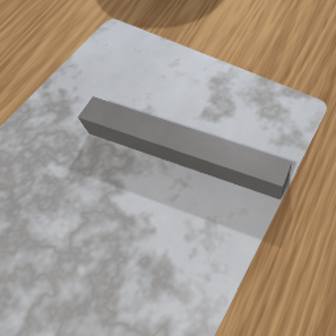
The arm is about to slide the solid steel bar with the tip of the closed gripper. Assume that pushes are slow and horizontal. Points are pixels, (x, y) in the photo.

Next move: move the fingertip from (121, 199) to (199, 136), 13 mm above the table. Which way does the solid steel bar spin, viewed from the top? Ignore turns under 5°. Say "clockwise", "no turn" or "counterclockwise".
no turn
